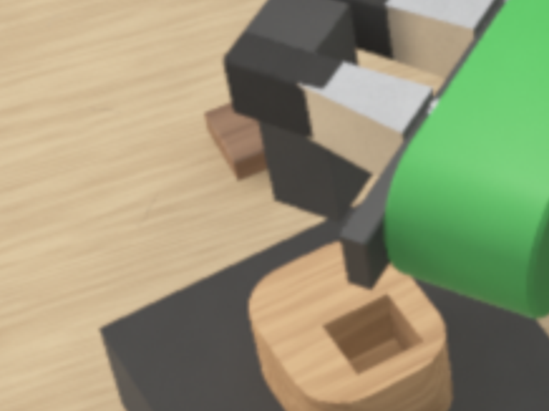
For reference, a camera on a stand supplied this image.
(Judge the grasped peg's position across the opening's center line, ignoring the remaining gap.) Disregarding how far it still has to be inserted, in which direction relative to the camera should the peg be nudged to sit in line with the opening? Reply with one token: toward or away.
toward
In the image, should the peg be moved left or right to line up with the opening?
Right
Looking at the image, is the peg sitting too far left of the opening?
Yes
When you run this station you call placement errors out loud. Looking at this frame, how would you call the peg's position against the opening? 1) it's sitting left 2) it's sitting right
1
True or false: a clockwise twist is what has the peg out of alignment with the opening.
False
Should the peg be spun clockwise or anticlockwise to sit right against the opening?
clockwise
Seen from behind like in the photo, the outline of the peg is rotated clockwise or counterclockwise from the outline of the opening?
counterclockwise
